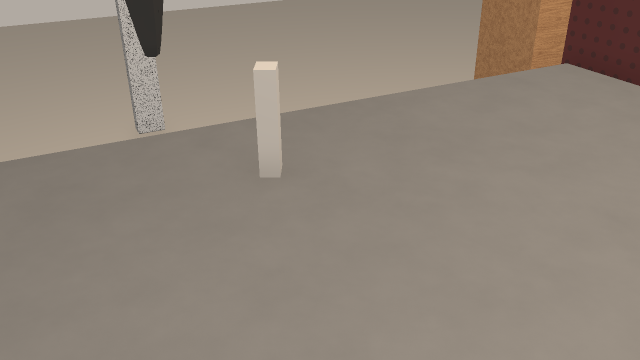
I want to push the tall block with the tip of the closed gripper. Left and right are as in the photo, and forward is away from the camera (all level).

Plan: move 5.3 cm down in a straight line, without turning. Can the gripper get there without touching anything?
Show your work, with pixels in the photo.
Path of the gripper's tip: (152, 55) to (158, 98)
Height above the table: 9.5 cm to 4.2 cm
Nothing is in the way.
Answer: Yes.
